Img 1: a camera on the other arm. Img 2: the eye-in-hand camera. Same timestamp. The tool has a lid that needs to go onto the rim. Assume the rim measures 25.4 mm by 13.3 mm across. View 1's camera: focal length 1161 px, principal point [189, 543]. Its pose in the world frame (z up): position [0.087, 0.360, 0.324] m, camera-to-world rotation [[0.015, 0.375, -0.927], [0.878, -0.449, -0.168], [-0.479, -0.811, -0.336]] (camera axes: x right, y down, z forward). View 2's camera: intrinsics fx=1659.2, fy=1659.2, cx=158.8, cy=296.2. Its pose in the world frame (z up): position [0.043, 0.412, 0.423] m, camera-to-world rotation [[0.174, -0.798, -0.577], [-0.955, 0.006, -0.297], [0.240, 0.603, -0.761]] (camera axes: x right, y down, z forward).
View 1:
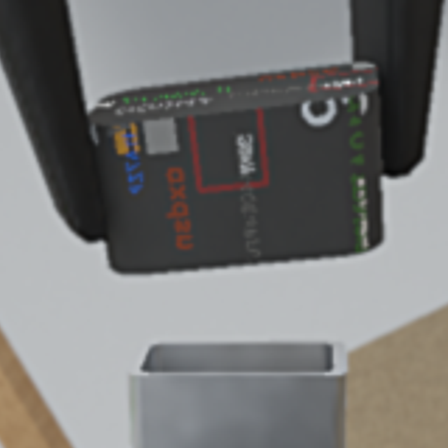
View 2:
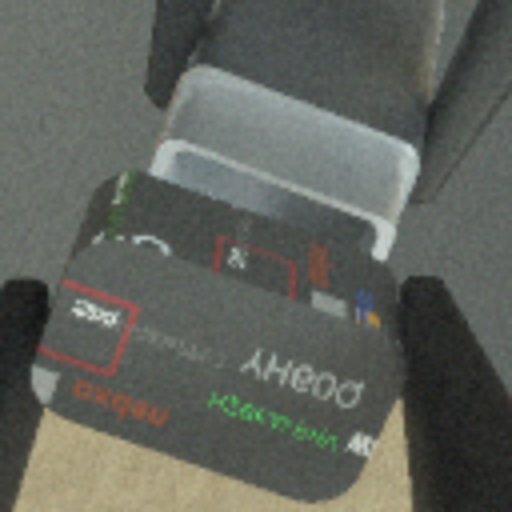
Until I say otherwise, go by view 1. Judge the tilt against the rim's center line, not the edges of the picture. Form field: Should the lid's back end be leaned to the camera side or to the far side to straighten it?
The back end should be leaned 5.2° to the far side.
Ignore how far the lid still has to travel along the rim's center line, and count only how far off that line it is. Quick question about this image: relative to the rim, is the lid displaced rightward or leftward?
It's displaced rightward.
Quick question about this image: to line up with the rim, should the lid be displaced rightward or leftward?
It should be displaced leftward.
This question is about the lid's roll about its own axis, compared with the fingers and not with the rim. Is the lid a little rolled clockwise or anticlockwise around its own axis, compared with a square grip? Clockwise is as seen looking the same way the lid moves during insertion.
Clockwise
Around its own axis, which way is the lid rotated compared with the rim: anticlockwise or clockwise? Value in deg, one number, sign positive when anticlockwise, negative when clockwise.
-1.1
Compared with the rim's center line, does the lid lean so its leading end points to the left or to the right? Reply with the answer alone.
Right
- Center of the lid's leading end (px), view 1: [247, 240]
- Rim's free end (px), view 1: [238, 357]
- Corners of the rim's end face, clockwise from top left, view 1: [139, 341], [345, 340], [347, 375], [123, 375]
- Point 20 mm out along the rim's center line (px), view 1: [236, 183]
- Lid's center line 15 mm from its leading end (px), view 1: [232, 102]
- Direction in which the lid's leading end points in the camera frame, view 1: [0.13, 0.84, 0.52]
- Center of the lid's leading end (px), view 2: [225, 296]
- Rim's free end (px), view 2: [259, 233]
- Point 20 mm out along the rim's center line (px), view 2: [227, 330]
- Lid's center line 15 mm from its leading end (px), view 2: [217, 370]
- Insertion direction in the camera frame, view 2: [0.20, -0.48, 0.86]
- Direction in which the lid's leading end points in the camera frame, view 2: [0.08, -0.43, 0.90]
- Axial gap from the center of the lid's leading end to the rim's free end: 13.6 mm
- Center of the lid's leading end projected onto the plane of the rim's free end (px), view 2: [247, 233]
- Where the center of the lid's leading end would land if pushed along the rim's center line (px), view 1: [248, 356]
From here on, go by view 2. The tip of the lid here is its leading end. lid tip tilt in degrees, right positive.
-5.4
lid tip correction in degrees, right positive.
5.4
